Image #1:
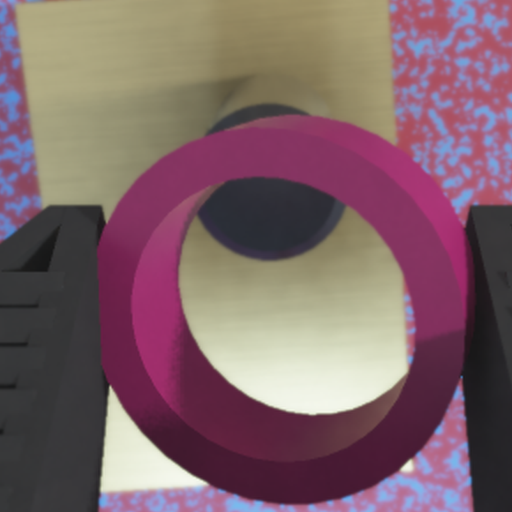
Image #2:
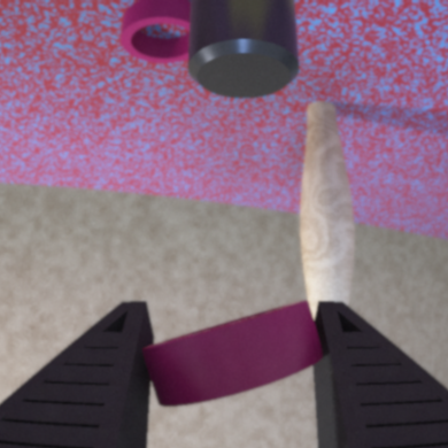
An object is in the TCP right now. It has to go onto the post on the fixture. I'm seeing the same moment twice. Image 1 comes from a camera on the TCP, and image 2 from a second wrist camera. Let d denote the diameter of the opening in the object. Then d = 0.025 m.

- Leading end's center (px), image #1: x=301, y=289
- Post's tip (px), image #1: x=269, y=186
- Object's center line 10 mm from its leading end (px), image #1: x=270, y=319
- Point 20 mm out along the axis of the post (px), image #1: x=266, y=217
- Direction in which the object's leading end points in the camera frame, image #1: [0.28, -0.20, 0.94]
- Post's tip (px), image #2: x=243, y=77
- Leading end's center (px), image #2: x=224, y=323
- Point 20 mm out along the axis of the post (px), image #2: x=244, y=163
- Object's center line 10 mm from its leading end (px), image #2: x=239, y=373
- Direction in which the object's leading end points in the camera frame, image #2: [-0.28, -0.96, 0.01]
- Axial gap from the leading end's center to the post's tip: 52 mm
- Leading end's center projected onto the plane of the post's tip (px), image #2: x=225, y=78
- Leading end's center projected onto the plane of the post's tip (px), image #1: x=296, y=182
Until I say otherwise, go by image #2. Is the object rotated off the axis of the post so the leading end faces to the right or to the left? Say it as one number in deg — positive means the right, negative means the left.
-16
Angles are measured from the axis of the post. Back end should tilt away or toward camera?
toward
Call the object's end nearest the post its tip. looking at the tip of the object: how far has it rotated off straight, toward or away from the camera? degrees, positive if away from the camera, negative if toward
-2°
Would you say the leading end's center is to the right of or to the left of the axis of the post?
Left
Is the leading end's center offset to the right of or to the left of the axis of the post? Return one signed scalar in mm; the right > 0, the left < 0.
-4
